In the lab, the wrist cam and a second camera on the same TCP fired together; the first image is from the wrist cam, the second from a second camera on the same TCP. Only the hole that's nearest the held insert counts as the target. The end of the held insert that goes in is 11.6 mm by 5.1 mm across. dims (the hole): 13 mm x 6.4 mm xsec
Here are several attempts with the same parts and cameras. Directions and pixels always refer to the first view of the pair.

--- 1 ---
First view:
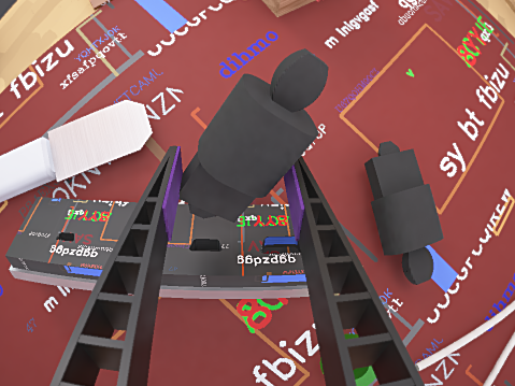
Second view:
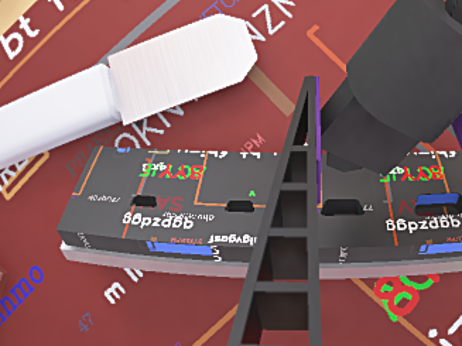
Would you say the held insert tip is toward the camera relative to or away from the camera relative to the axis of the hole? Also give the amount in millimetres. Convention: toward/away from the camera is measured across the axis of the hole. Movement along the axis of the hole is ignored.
away, 3.4 mm
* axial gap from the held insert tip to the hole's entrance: 14.7 mm

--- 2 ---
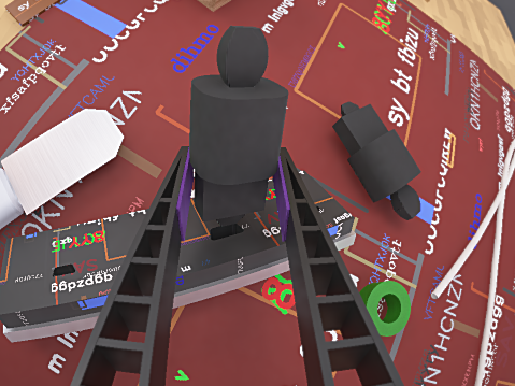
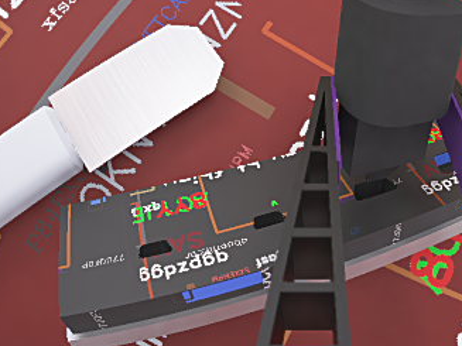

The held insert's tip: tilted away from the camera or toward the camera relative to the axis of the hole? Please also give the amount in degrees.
toward, 2.9°

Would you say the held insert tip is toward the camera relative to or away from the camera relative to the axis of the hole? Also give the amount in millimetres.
away, 2.9 mm
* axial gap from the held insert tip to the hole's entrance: 1.3 mm

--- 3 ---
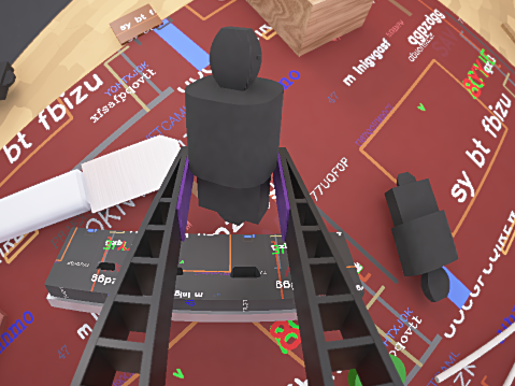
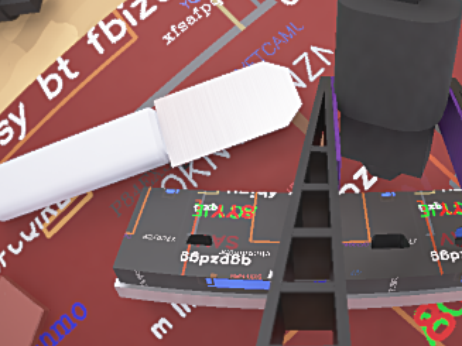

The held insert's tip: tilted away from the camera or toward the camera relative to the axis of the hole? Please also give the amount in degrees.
0.0°

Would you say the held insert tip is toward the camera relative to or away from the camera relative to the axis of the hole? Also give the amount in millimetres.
away, 2.2 mm
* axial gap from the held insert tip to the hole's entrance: 26.9 mm

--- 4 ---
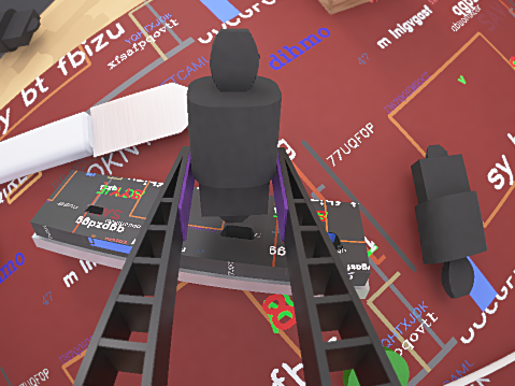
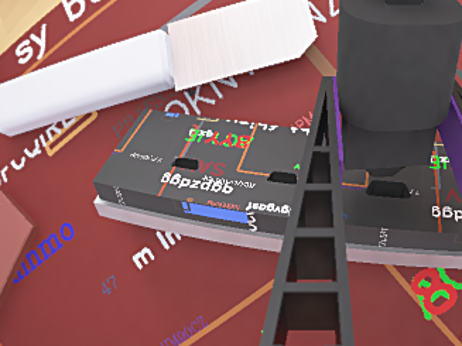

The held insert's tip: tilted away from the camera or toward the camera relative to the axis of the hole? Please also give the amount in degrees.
toward, 0.9°

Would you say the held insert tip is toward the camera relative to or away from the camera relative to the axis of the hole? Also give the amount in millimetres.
away, 3.5 mm
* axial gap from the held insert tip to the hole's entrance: 2.7 mm

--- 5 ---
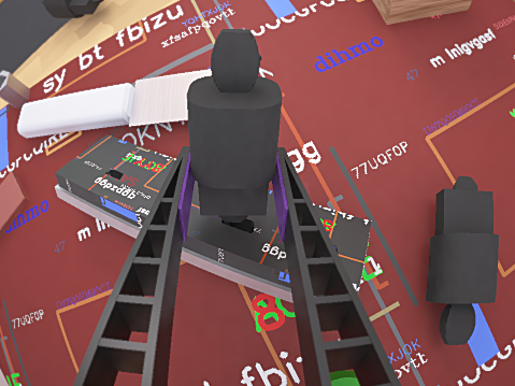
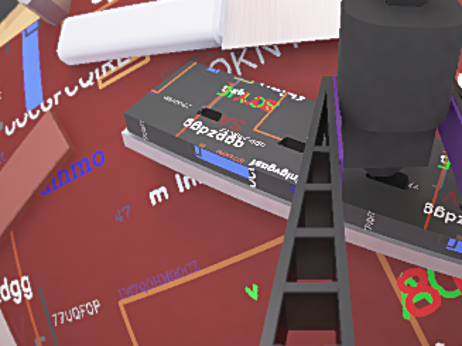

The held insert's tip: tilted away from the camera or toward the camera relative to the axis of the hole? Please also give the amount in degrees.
toward, 1.2°

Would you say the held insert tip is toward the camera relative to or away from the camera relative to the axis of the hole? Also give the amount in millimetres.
away, 1.0 mm
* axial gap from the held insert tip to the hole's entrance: 0.3 mm

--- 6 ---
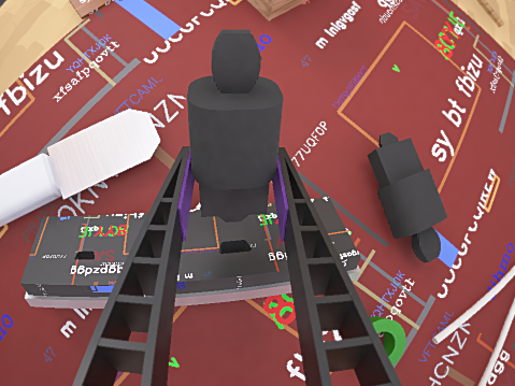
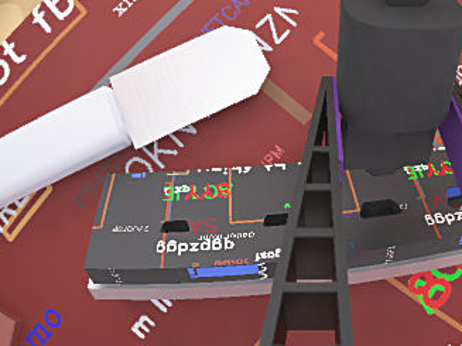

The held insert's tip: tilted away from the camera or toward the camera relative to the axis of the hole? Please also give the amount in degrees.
0.0°

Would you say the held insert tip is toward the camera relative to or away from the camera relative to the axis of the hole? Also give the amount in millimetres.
away, 3.4 mm
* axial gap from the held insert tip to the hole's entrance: 11.9 mm
